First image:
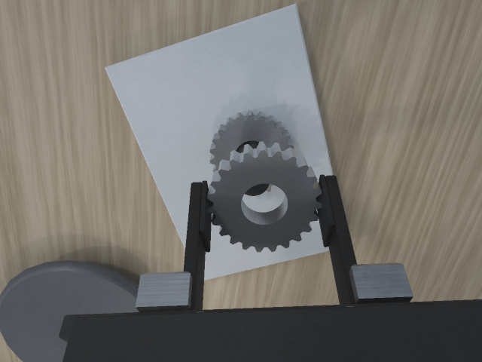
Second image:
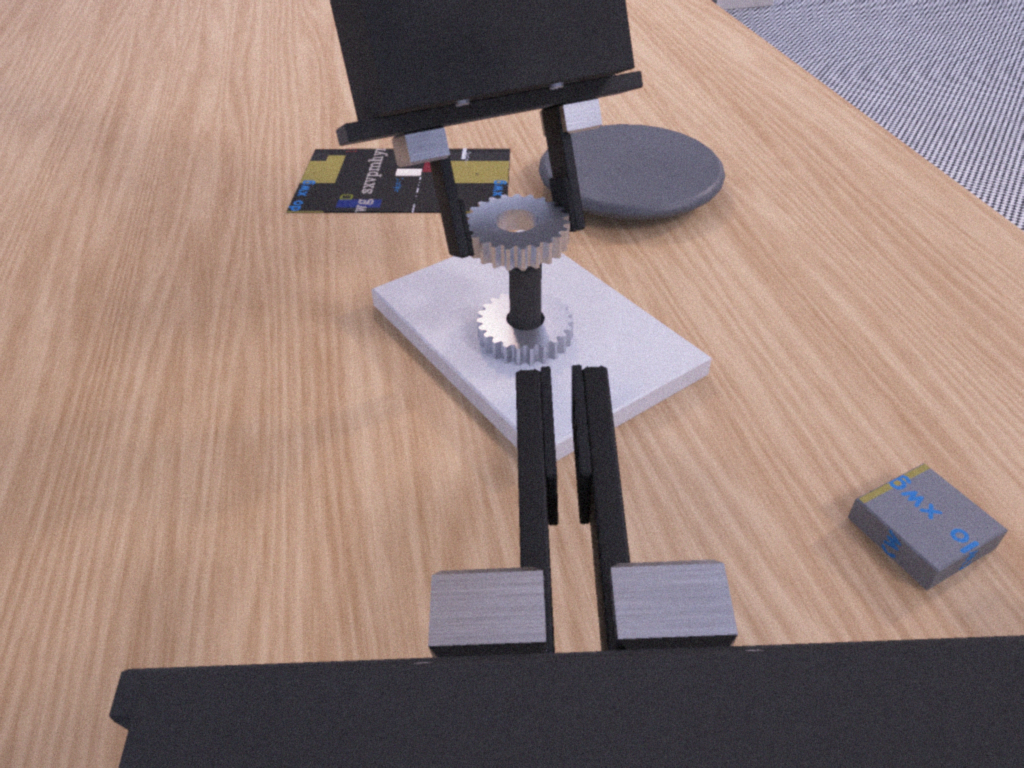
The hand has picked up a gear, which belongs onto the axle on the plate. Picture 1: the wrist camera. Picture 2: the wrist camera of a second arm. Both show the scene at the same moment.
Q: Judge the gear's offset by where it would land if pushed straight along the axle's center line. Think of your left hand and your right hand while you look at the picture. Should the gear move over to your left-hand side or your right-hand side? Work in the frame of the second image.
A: It should move over to the right-hand side.
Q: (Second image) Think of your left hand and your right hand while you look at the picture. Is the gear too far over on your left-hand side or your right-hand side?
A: It's too far over on the left-hand side.
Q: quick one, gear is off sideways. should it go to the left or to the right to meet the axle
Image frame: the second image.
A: to the right
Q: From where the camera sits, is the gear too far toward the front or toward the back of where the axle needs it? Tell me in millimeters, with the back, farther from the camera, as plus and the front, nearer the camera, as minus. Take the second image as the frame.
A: -1.4 mm
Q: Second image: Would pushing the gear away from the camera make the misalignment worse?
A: No
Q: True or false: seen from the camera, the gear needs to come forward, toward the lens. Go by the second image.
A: False
